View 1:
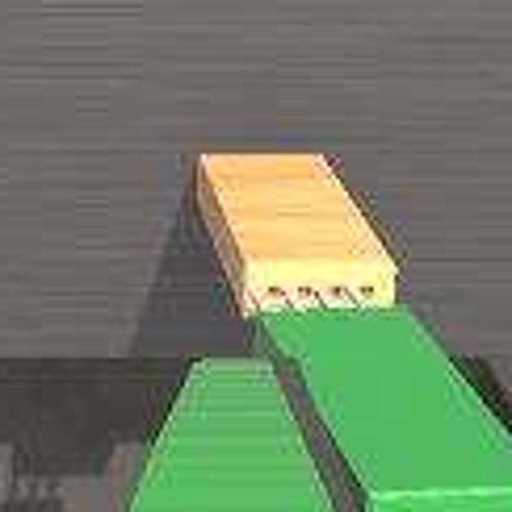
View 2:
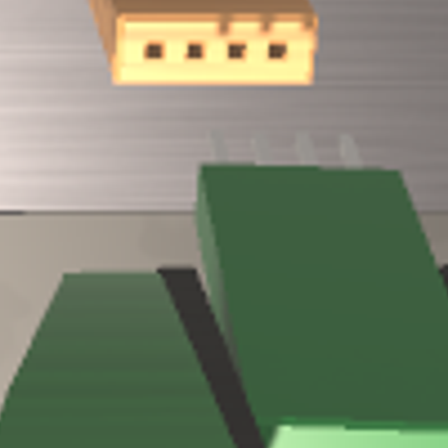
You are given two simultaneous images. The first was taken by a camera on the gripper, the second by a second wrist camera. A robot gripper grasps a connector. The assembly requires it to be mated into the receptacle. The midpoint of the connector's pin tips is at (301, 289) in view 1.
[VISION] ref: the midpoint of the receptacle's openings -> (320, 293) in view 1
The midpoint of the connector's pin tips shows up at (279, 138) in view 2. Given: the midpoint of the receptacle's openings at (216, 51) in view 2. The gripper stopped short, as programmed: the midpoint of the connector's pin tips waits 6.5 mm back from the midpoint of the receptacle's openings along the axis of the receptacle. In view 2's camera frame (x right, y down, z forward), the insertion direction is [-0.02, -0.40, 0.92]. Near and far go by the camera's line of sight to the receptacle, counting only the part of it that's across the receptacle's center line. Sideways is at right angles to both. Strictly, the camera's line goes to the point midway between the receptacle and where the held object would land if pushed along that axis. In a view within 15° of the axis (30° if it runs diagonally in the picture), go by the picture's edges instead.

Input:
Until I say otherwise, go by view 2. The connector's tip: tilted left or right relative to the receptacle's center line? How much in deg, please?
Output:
4° right
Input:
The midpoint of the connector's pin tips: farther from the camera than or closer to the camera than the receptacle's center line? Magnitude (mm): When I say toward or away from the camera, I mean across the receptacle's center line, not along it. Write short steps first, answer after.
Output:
View 2: tip at (279, 138), receptacle at (216, 51)
View 1: tip at (301, 289), receptacle at (320, 293)
Let g be the gap along the axis, d the offset away from view 2's camera, and s the offset to the right in view 2
s ≈ 1.3 mm
In view 2 it looks 6.2 mm out along the axis: 0.44 g + 0.9 d - 0.01 s = 6.2
In view 1 it looks -0.9 mm out along the axis: 0.4 g - 0.91 d - 0.04 s = -0.9
Solving: g = 6.4 mm, d = 3.8 mm
Final answer: 3.8 mm farther
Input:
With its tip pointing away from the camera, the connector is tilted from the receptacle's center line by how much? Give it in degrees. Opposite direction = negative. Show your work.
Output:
Tip at (279, 138)
30 mm back along its center line: (354, 395)
If it were straight, that would be at (407, 411)
The difference has a component of 32.7 px closer to the camera
At about 17.67 px/mm, that's 32.7 / 17.67 = 1.9 mm
Its rear end leans asin(1.9 / 30) = 4° that way, so its tip points farther from the camera
Final answer: 4
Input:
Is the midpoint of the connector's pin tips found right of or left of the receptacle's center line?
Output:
right
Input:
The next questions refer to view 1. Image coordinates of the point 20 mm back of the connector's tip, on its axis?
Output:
(378, 402)
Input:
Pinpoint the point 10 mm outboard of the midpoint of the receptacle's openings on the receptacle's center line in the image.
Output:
(344, 340)
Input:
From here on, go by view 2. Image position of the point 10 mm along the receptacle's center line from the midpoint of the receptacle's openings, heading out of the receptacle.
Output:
(247, 120)
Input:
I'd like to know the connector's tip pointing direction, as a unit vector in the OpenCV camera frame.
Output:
[0.07, -0.37, 0.93]
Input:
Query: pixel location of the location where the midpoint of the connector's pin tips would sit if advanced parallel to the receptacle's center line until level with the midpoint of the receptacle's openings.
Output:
(258, 92)
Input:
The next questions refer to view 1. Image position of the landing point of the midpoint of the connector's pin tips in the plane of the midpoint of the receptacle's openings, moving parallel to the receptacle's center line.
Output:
(287, 261)
